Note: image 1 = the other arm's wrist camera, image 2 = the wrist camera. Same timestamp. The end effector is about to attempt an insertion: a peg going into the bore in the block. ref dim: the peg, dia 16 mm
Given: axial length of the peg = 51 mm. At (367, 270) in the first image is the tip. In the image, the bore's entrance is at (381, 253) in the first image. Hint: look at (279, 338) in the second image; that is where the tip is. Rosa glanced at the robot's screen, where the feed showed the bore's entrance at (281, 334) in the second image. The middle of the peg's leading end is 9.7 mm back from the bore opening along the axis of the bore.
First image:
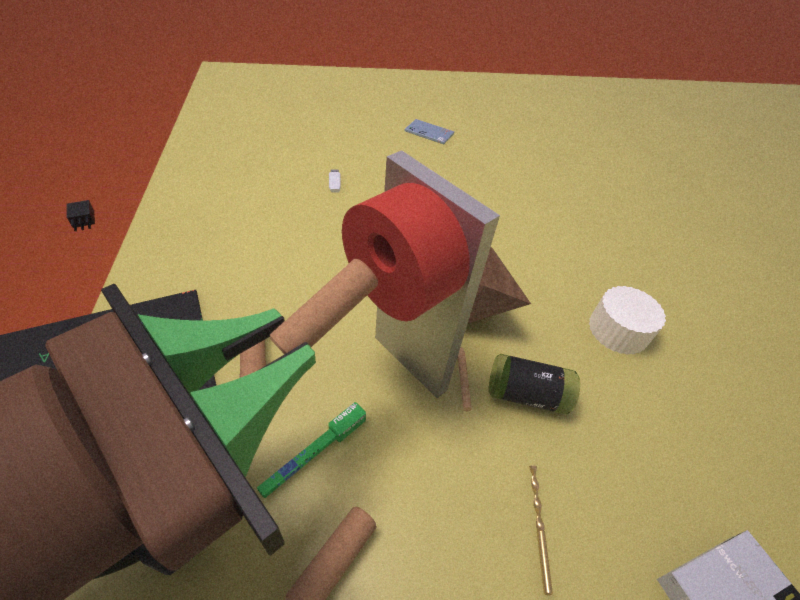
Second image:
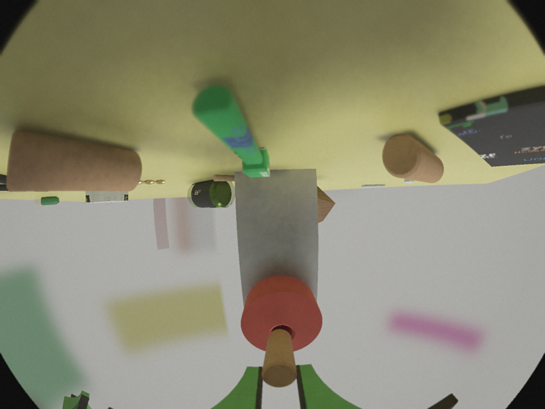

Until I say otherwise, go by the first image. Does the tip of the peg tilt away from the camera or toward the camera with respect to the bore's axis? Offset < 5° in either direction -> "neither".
Toward
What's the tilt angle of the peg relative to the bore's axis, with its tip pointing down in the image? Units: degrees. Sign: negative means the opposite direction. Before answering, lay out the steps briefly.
Tip at (367, 270)
50 mm back along its center line: (282, 348)
If it were straight, that would be at (269, 325)
The difference has a component of 27.9 px down in the image
At about 2.43 px/mm, that's 27.9 / 2.43 = 11.5 mm
Its tail end leans asin(11.5 / 50) = 13° that way, so its tip points up in the image
So: -13
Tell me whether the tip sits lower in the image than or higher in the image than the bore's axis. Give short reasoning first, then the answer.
Tip at (367, 270), bore at (381, 253)
Gap along the axis ≈ 9.7 mm
Pushed straight in, it lands at (383, 261)
Its miss has a component of 8.8 px down in the image
Scale that way ≈ 2.2 px/mm
Offset = 8.8 / 2.2 = 4.0 mm
So: Lower
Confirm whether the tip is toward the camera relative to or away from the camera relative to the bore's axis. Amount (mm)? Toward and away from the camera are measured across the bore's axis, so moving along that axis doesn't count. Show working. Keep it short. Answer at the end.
The first image: tip at (367, 270), bore at (381, 253)
The second image: tip at (279, 338), bore at (281, 334)
Let g be the gap along the axis, d the offset away from the first image's camera, and s the offset downward in the first image
s ≈ 4.0 mm
In the first image it looks 9.4 mm out along the axis: 0.86 g + 0.5 d - 0.01 s = 9.4
In the second image it looks 3.2 mm out along the axis: 0.65 g - 0.58 d - 0.48 s = 3.2
Solving: g = 9.8 mm, d = 2.1 mm
So: Away, 2.1 mm
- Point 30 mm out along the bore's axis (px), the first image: (327, 282)
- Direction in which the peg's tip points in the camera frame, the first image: [0.71, -0.67, 0.21]
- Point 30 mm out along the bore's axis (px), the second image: (283, 363)
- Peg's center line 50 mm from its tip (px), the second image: (279, 375)
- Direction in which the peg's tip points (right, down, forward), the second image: [0.04, 0.31, 0.95]
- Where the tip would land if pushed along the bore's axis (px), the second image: (279, 330)
